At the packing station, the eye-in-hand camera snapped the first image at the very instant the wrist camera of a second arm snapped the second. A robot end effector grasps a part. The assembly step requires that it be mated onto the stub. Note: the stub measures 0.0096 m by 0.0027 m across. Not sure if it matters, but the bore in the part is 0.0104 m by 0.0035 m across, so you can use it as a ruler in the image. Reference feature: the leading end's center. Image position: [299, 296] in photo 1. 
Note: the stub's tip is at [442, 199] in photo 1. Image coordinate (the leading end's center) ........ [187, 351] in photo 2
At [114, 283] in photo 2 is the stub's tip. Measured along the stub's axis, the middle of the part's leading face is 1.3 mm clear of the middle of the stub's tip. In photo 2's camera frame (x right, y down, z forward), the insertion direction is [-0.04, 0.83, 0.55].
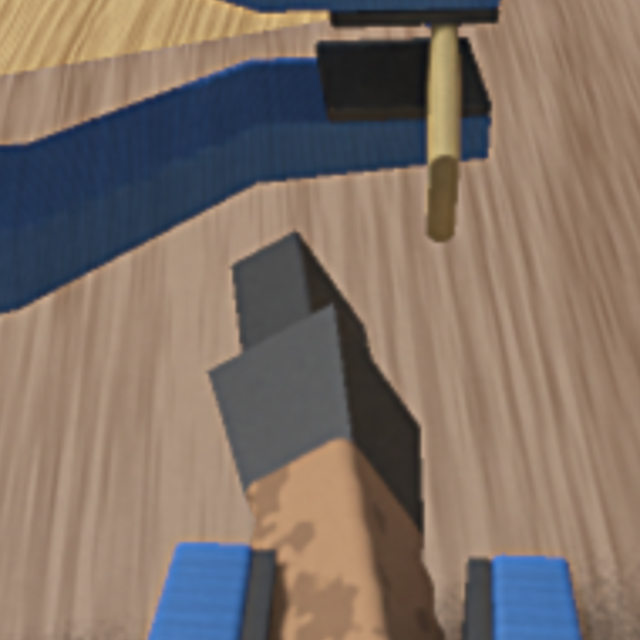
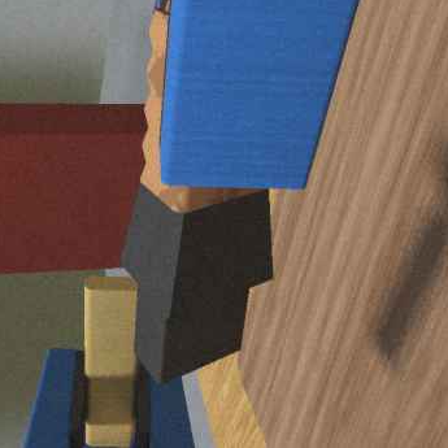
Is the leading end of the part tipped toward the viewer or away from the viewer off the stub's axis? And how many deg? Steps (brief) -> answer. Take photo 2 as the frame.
Leading end at [187, 351]
20 mm back along its center line: [199, 230]
If it were straight, that would be at [201, 251]
The difference has a component of 22.7 px away from the viewer
At about 5.9 px/mm, that's 22.7 / 5.9 = 3.8 mm
Its back end leans asin(3.8 / 20) = 11° that way, so its leading end points toward the viewer
Answer: 11° toward

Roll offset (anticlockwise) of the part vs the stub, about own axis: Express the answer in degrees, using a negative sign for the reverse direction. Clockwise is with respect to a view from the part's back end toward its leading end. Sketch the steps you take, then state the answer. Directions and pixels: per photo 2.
Across its leading end, its midline runs from [145, 369] to [226, 334]
Matched to the stub, that would run from [137, 349] to [237, 353]
So it's rolled about 30° anticlockwise
Answer: 30

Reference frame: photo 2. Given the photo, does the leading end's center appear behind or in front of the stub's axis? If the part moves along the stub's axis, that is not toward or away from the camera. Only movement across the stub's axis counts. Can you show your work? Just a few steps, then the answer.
Photo 2: leading end at [187, 351], stub at [114, 283]
Photo 1: leading end at [299, 296], stub at [442, 199]
Let g be the gap along the axis, d the offset away from photo 2's camera, and s the offset to the right in photo 2
s ≈ 11.5 mm
In photo 2 it looks -8.9 mm out along the axis: 0.64 g + 0.76 d - 0.07 s = -8.9
In photo 1 it looks -13.2 mm across the axis (right is positive): 0.99 d - 0.13 s = -13.2
Solving: g = 1.4 mm, d = -11.8 mm
Answer: In front

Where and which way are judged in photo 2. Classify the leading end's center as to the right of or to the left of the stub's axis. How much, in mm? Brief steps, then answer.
Leading end at [187, 351], stub at [114, 283]
Gap along the axis ≈ 1.3 mm
Pushed straight on, it lands at [186, 357]
Its miss has a component of 77.5 px to the right
Scale that way ≈ 6.71 px/mm
Offset = 77.5 / 6.71 = 11.5 mm
Answer: 11.5 mm right

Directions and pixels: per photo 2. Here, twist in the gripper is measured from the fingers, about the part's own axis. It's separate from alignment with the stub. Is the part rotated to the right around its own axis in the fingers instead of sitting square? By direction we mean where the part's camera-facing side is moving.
Yes
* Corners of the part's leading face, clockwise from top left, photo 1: [228, 263], [296, 227], [366, 327], [301, 362]
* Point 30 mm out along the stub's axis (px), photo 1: [440, 433]
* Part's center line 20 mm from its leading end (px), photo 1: [325, 452]
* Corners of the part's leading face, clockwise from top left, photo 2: [132, 351], [212, 319], [242, 350], [159, 388]
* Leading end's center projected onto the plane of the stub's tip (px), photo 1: [300, 287]
